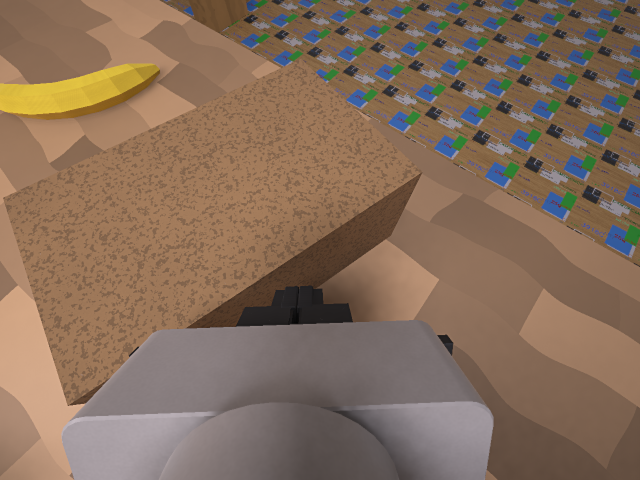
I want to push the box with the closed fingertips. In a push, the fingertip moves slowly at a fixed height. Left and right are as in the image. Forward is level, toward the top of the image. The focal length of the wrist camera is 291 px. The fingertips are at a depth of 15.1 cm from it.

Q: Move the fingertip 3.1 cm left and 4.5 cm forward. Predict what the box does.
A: It slides along with almost no turn.

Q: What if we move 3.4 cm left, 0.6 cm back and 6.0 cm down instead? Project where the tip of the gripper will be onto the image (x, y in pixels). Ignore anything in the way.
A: [257, 335]

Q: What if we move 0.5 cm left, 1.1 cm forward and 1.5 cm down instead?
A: [294, 295]

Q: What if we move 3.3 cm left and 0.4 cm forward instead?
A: [238, 301]
